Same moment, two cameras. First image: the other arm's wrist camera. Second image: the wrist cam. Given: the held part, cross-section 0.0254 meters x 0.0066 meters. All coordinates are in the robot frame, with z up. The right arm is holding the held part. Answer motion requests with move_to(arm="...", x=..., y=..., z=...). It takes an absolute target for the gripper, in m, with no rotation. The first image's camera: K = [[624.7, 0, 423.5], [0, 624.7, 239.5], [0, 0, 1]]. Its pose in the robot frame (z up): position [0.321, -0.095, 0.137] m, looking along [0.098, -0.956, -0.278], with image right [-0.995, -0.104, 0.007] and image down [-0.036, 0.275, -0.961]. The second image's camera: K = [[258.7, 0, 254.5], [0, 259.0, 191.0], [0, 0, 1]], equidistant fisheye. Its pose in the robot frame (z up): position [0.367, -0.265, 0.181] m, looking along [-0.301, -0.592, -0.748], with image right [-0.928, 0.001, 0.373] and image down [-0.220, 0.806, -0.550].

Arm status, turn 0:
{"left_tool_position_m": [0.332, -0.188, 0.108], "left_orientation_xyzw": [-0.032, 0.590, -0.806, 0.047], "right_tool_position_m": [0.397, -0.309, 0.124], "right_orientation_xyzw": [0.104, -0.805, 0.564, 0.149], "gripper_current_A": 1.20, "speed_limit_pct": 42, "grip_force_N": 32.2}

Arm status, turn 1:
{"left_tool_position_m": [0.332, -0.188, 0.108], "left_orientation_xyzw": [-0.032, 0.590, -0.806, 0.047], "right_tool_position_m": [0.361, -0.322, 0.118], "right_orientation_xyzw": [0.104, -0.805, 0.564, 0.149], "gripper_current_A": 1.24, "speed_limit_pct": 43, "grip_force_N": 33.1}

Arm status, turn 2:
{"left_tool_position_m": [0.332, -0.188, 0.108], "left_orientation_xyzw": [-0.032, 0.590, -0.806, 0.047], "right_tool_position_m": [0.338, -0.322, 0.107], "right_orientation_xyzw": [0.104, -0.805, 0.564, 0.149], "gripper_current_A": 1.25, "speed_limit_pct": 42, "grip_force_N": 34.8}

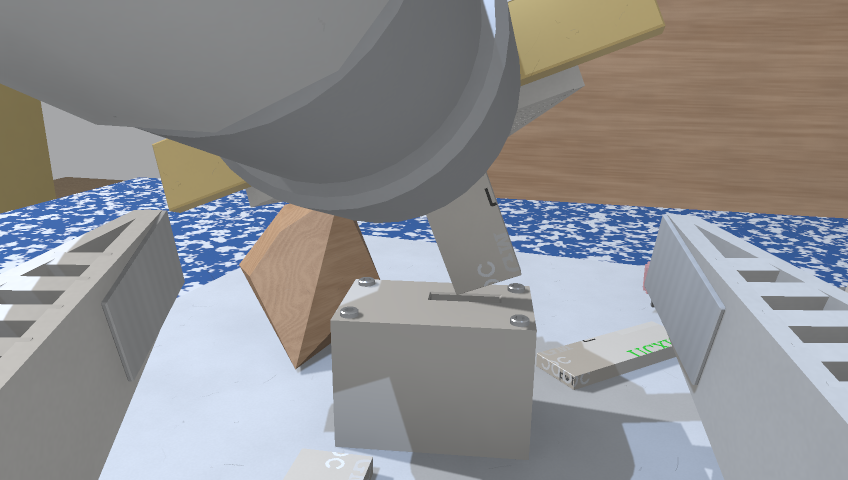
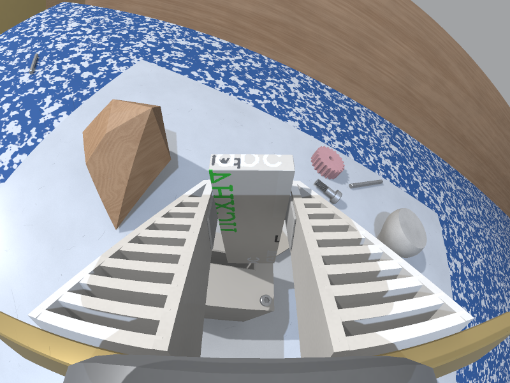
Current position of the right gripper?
[0.338, -0.322, 0.107]
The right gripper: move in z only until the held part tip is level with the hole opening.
move_to(arm="right", x=0.338, y=-0.322, z=0.101)
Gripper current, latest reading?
1.25 A
